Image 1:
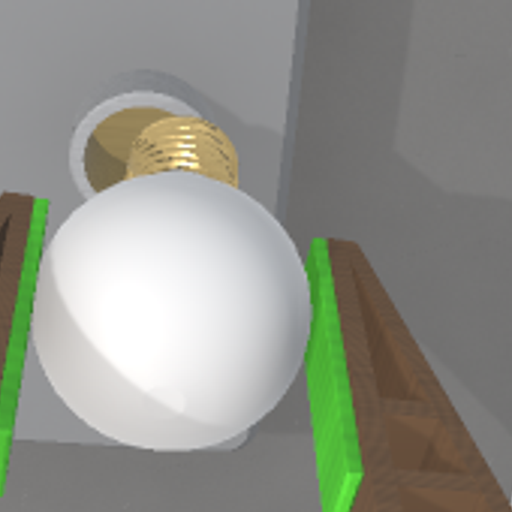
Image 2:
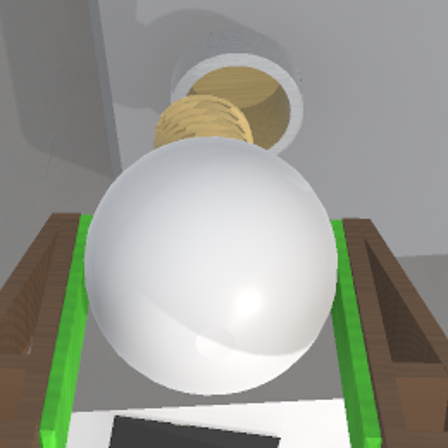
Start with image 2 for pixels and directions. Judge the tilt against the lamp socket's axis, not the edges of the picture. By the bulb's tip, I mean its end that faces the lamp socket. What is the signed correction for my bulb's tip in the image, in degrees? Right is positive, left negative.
2°
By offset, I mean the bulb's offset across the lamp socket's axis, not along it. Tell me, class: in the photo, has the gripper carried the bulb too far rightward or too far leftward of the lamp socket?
It has carried it too far leftward.
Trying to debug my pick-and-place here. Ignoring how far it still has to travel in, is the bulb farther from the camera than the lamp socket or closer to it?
Farther
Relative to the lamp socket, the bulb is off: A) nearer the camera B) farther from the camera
B
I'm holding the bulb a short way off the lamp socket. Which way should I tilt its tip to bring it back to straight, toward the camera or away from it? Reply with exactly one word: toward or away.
toward
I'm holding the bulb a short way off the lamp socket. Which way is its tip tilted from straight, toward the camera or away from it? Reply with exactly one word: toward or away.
away
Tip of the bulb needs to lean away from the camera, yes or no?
No
